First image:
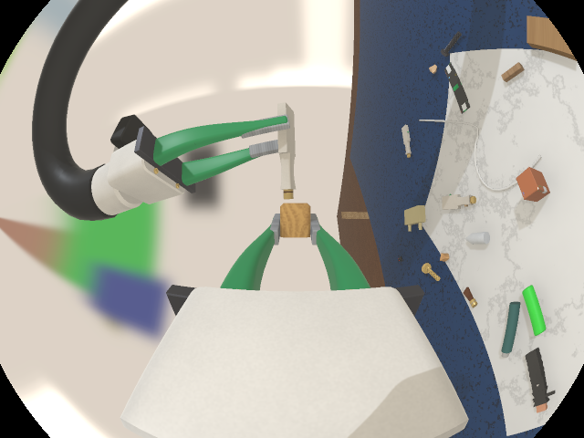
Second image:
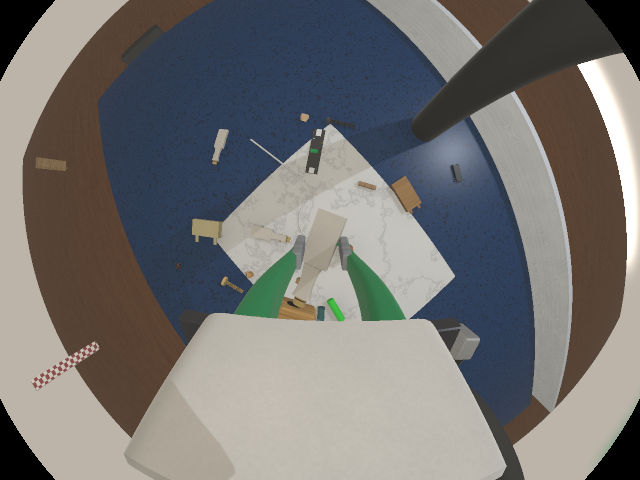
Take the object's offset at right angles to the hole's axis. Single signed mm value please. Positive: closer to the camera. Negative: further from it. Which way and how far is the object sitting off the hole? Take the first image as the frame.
3.1
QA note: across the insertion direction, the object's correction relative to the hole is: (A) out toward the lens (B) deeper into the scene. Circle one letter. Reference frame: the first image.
B
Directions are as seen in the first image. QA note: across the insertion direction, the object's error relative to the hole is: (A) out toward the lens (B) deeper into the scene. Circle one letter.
A
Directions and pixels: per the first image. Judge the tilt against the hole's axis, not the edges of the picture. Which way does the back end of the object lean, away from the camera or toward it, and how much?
Toward the camera, 1.7 degrees.
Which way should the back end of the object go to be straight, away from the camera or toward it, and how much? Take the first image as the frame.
Away from the camera, 1.7 degrees.
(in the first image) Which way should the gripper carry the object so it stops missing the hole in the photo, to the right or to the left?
It should carry it to the right.
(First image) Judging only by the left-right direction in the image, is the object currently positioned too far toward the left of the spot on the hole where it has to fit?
Yes
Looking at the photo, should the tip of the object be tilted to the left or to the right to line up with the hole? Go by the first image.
To the left.
